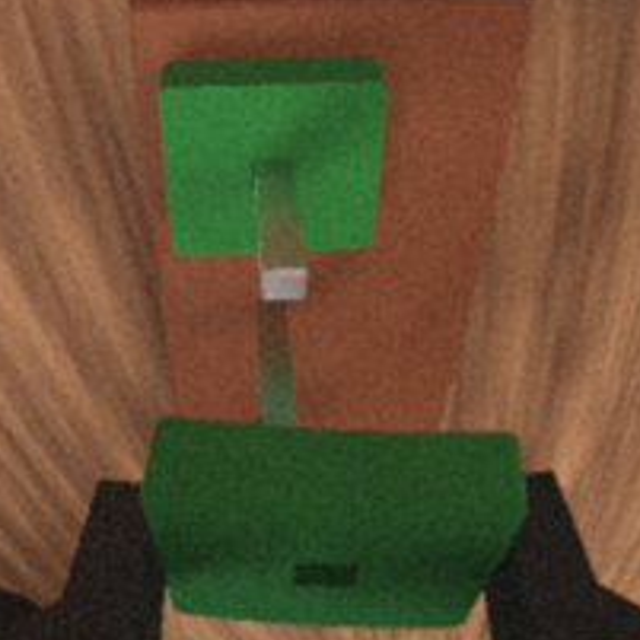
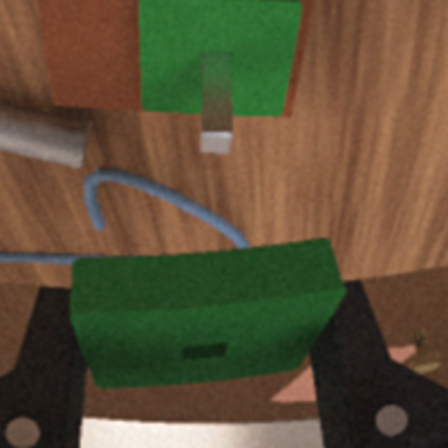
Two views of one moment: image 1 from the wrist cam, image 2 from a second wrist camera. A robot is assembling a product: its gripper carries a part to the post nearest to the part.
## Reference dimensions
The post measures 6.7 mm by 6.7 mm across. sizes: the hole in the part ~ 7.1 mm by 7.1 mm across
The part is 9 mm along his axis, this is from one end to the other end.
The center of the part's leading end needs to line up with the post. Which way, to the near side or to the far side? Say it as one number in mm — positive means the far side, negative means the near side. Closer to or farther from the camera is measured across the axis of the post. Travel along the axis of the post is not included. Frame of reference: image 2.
0.8
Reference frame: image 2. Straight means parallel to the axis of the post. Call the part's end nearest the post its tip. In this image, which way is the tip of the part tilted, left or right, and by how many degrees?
Left, 9 degrees
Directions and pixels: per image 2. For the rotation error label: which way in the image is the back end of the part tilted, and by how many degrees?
Right, 9°
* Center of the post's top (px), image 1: (284, 287)
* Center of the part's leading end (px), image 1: (329, 509)
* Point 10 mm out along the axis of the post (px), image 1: (289, 338)
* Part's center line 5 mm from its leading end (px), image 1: (327, 545)
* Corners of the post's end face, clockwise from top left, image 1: (267, 276), (302, 275), (301, 298), (267, 300)
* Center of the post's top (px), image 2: (216, 145)
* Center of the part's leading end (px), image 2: (198, 304)
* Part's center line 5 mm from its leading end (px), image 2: (201, 329)
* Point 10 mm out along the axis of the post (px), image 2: (215, 181)
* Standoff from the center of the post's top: 37.9 mm
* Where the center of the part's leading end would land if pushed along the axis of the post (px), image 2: (204, 142)
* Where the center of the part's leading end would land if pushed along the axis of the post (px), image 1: (301, 290)
